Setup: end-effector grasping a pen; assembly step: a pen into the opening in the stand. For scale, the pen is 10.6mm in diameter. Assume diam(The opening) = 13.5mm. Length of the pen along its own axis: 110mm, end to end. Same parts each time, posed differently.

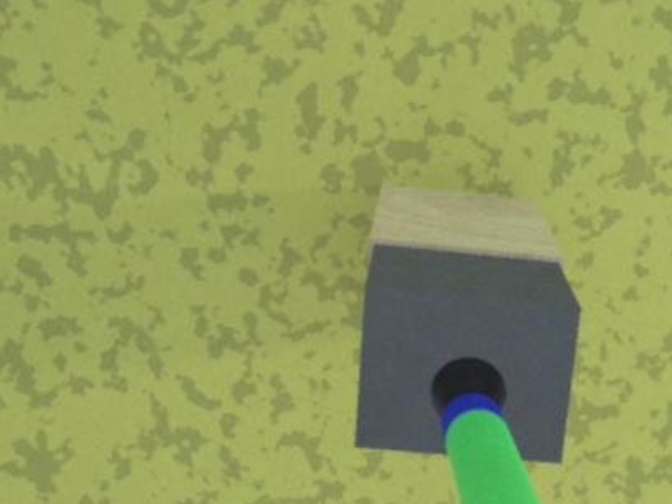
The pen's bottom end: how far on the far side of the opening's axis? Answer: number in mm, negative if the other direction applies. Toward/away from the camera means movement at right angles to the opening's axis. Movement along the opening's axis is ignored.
2.0
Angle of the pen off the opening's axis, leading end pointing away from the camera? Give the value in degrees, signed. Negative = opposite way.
1

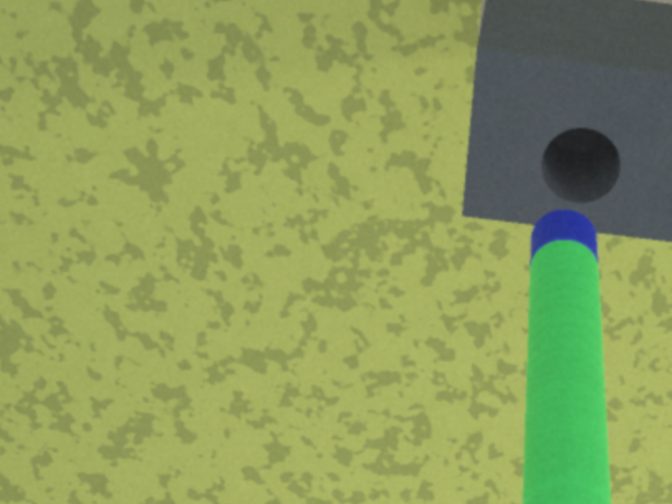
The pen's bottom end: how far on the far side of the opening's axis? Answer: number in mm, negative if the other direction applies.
3.8
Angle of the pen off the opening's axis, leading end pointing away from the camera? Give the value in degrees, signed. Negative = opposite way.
-2

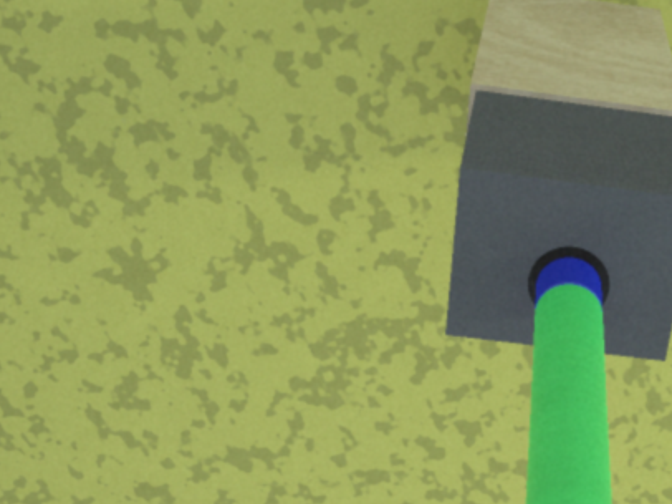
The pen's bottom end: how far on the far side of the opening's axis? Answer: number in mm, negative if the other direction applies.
0.0
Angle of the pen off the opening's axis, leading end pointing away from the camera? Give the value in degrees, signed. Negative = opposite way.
0

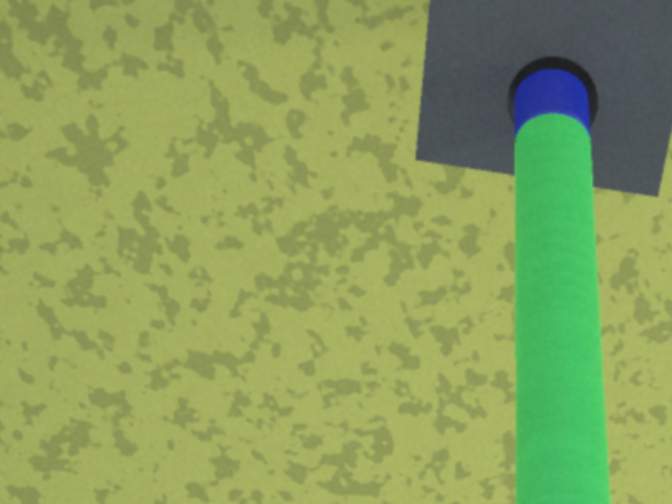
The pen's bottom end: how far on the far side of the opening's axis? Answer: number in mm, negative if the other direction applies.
-1.8
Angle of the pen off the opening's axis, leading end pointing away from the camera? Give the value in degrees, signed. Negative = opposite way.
-20
